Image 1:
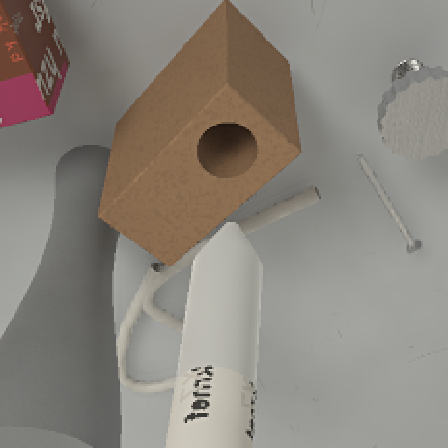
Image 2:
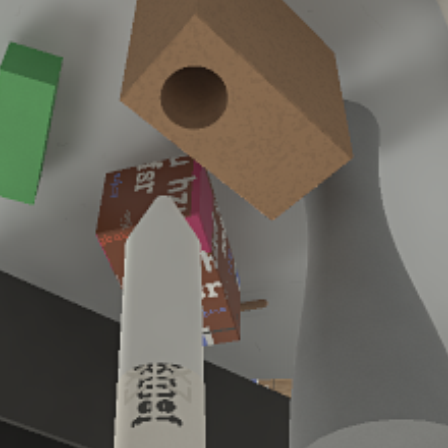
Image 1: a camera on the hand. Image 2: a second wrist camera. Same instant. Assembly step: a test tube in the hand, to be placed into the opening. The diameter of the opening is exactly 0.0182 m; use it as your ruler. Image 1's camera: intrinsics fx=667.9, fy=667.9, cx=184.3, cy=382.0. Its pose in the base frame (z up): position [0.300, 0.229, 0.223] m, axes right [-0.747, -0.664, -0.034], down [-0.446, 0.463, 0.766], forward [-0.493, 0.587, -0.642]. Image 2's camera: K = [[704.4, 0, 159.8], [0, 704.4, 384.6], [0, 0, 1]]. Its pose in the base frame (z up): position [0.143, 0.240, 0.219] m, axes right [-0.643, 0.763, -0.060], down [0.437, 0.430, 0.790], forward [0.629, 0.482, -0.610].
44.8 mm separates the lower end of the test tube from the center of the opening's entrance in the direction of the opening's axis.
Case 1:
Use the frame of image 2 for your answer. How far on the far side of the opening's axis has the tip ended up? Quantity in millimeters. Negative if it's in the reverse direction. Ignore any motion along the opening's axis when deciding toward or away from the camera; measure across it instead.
0
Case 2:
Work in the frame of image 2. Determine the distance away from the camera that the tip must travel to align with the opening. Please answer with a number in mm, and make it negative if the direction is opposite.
0
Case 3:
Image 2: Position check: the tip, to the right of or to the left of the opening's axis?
left
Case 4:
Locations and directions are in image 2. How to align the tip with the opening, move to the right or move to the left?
right
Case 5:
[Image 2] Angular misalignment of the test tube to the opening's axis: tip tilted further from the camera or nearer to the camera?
nearer
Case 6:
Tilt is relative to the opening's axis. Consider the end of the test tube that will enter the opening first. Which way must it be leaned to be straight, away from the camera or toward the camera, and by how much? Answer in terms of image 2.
Away from the camera, 4°
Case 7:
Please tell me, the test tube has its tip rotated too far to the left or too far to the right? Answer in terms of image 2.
Too far to the left.
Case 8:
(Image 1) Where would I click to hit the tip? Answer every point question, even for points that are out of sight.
x=231, y=228
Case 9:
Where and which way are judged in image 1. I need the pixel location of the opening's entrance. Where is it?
x=227, y=151
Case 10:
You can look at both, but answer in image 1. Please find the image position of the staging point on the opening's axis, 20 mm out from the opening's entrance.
x=227, y=190
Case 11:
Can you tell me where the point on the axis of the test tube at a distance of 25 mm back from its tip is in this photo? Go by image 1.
x=224, y=300
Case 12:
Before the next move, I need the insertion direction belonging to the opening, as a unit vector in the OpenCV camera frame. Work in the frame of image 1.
[0.03, -0.77, 0.64]
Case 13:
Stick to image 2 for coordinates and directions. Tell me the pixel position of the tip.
x=163, y=202
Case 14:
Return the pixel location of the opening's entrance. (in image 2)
x=194, y=98
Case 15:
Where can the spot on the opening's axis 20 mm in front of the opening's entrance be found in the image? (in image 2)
x=191, y=141
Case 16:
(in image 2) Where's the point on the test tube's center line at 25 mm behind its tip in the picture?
x=162, y=284
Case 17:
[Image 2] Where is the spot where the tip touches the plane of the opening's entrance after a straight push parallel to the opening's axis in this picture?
x=173, y=96
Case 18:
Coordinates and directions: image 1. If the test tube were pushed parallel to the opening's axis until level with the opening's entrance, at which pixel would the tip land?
x=229, y=133
